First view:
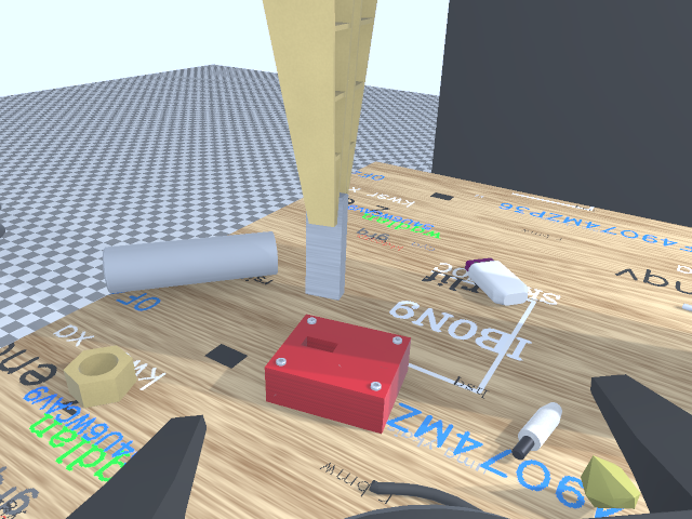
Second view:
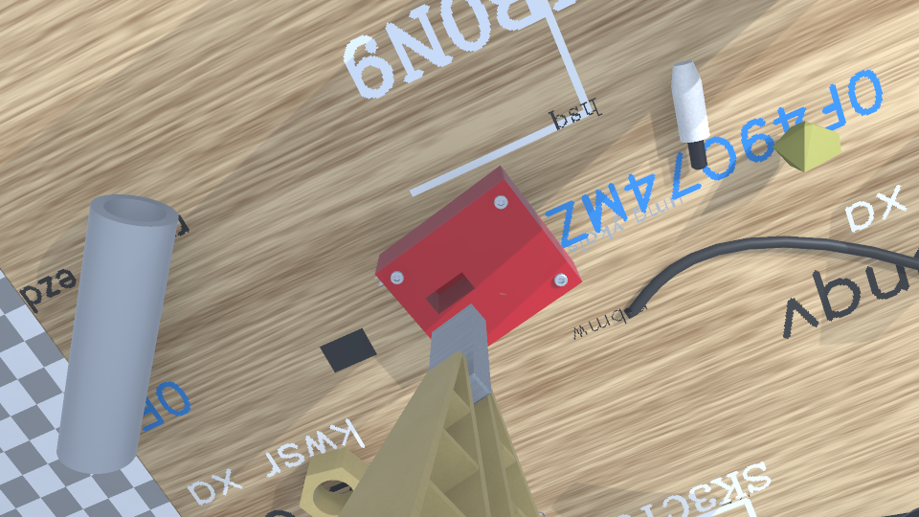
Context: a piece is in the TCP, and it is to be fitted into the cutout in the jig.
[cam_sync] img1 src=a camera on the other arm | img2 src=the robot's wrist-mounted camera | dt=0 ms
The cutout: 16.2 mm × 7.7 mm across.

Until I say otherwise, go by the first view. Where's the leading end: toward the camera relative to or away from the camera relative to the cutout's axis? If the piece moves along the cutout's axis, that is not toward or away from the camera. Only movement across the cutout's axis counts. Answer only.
toward
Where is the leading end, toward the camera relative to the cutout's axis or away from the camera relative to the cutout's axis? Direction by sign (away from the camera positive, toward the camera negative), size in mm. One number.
-1.6
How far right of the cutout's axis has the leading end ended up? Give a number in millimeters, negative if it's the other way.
2.3
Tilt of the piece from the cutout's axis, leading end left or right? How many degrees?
left, 1 degree
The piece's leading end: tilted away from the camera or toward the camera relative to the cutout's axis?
toward
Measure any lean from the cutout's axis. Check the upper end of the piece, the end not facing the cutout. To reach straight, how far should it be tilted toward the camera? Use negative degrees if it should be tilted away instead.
2°
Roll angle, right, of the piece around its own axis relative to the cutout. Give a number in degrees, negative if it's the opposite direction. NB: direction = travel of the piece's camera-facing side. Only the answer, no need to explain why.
1
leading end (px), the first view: (325,294)
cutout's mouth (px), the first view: (319,344)
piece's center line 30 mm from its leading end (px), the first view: (326,232)
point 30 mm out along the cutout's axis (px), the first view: (319,289)
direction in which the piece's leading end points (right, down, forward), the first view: [-0.04, 0.90, 0.44]
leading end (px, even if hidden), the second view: (458,325)
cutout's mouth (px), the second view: (450,293)
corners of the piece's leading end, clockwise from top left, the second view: (435,331), (470,305), (482,319), (446,345)
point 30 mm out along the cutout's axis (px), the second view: (450,330)
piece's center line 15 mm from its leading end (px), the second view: (458,346)
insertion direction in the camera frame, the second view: [-0.02, -0.35, 0.94]
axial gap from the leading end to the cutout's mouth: 28.6 mm
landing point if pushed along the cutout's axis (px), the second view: (457,290)
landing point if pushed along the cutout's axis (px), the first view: (324,346)
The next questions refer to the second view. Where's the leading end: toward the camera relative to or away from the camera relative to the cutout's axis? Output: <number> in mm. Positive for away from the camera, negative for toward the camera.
-1.1
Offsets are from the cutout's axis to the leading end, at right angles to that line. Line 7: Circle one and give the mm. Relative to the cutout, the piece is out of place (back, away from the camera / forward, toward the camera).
Forward, toward the camera, 1.1 mm
